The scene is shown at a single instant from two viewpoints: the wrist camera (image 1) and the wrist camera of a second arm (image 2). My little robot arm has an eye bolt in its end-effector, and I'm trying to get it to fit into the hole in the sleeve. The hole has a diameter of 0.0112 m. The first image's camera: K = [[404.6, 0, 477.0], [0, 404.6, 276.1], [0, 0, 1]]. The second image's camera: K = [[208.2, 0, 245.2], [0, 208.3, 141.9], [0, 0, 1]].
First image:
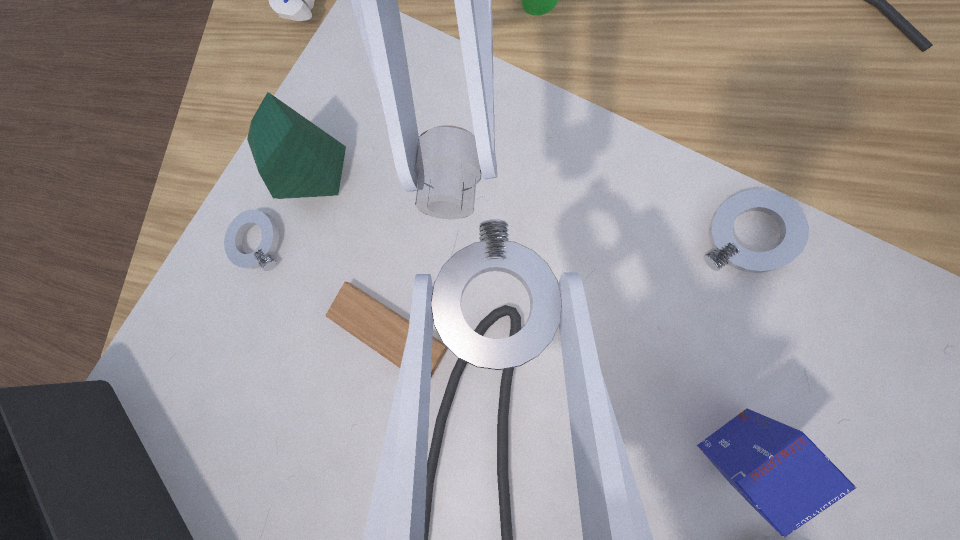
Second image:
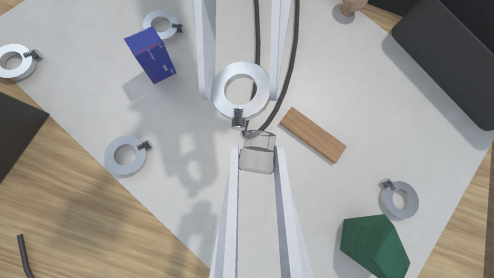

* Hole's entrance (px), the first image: (444, 208)
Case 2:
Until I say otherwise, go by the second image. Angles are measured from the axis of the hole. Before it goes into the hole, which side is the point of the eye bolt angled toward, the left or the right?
It's angled toward the right.
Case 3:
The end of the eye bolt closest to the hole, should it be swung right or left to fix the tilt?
It should be swung left.
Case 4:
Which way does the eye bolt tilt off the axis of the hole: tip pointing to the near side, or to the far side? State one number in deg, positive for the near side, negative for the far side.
3.3
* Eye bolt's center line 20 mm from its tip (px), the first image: (495, 282)
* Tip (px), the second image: (238, 128)
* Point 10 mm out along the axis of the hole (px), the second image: (263, 117)
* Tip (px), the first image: (493, 223)
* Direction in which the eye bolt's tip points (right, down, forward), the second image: [-0.07, 0.98, -0.18]
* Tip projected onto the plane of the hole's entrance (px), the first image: (493, 218)
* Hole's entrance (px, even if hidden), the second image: (260, 133)
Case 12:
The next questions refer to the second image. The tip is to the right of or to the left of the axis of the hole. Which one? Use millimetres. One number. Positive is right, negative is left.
-15
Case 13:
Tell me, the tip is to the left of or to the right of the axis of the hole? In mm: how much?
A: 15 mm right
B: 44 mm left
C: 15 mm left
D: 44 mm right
C
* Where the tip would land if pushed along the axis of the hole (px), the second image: (237, 131)
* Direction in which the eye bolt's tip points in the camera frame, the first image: [-0.02, -0.98, 0.20]
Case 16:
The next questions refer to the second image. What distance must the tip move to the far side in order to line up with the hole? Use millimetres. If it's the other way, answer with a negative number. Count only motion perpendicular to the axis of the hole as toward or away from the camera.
-8
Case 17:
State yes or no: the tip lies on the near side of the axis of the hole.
No
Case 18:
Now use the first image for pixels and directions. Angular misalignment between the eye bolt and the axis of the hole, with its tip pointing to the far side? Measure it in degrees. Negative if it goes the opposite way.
-2.1
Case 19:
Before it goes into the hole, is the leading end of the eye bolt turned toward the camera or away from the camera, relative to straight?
toward
